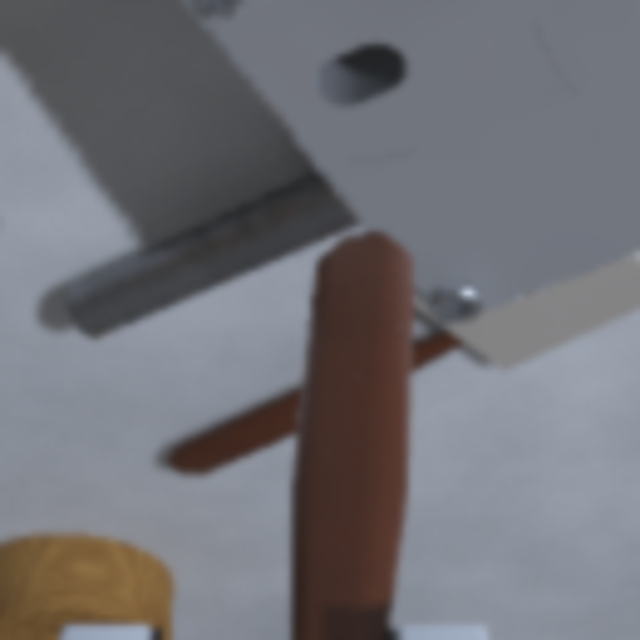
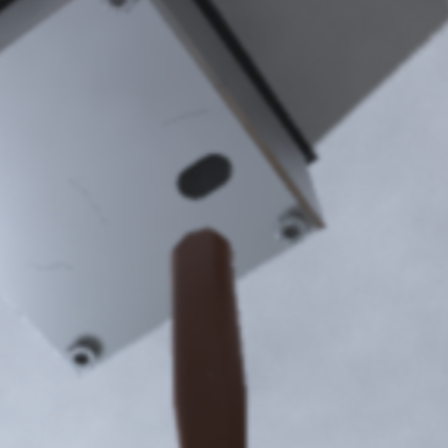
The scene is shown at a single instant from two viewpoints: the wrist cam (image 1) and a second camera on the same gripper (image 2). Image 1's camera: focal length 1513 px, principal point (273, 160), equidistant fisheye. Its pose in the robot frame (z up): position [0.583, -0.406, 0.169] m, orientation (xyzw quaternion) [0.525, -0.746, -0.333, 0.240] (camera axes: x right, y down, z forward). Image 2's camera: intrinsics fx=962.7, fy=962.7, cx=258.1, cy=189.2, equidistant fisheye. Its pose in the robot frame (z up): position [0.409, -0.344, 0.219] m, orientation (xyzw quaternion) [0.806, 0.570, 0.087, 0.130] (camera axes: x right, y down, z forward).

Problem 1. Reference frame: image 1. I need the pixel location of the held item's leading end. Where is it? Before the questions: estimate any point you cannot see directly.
(365, 247)
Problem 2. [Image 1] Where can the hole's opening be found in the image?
(360, 75)
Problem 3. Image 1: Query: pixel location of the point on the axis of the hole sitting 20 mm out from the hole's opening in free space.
(352, 184)
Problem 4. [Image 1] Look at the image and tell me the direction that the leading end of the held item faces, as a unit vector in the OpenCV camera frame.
[0.08, -0.53, 0.85]
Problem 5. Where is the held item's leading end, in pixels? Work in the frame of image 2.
(200, 238)
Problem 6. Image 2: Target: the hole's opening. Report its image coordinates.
(204, 176)
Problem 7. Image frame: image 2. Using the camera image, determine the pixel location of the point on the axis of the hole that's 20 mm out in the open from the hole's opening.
(208, 225)
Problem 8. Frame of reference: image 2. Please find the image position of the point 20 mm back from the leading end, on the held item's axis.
(204, 318)
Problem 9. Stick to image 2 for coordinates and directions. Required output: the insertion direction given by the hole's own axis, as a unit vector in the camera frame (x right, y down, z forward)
[-0.09, -0.44, 0.89]
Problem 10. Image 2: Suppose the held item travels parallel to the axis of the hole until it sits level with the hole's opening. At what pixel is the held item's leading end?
(195, 168)
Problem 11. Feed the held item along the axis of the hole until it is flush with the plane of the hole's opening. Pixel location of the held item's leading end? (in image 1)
(374, 88)
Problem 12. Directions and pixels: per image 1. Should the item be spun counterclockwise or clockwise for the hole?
Counterclockwise
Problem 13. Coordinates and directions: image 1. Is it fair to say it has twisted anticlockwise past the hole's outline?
No
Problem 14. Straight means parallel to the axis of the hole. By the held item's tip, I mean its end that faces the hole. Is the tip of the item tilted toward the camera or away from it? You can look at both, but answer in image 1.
away
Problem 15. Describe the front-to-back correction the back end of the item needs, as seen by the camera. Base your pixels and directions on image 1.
Leaning away from the camera
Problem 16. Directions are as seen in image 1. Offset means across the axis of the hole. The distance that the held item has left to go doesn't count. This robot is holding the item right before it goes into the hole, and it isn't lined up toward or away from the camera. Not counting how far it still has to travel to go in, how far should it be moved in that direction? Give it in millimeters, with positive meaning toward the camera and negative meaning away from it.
+2 mm
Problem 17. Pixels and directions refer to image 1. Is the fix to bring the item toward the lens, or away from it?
Toward the lens, 2 mm.
